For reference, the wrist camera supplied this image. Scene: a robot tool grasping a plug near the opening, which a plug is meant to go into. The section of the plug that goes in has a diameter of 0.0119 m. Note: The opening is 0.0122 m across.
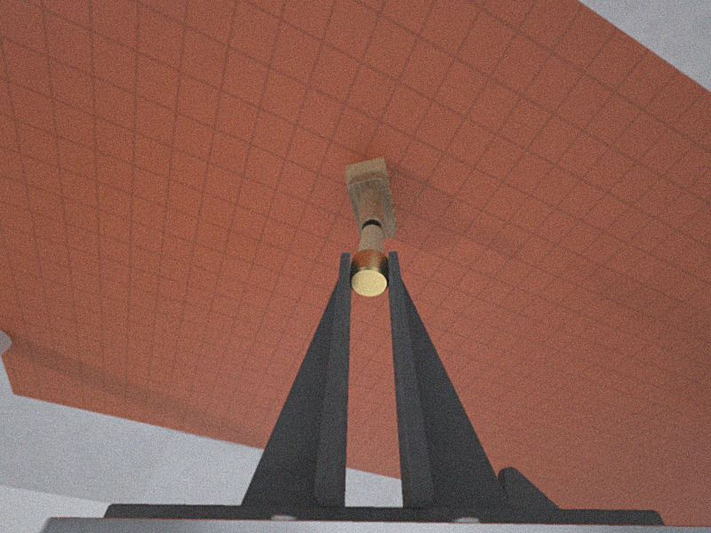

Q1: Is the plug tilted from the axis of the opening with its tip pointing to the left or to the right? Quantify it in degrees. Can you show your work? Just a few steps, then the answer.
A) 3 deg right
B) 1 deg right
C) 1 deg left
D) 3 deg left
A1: Tip at [371, 233]
30 mm back along its center line: [369, 271]
If it were straight, that would be at [373, 268]
The difference has a component of 3.7 px to the left
At about 2.34 px/mm, that's 3.7 / 2.34 = 1.6 mm
Its rear end leans asin(1.6 / 30) = 3° that way, so its tip points to the right
Final answer: A
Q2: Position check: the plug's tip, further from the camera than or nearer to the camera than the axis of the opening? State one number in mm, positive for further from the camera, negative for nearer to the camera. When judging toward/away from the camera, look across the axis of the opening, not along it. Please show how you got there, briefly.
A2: Tip at [371, 233], opening at [372, 228]
Gap along the axis ≈ 29.9 mm
Pushed straight in, it lands at [371, 207]
Its miss has a component of 21.3 px nearer to the camera
Scale that way ≈ 1.53 px/mm
Offset = 21.3 / 1.53 = 13.9 mm
Final answer: -13.9
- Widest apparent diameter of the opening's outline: 20 px
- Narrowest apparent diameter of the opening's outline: 18 px
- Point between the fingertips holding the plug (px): [369, 260]
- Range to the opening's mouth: 19.7 cm
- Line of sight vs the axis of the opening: 29 deg
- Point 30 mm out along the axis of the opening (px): [373, 256]
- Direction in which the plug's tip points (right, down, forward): [0.07, -0.64, 0.77]
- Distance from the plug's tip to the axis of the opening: 13.9 mm
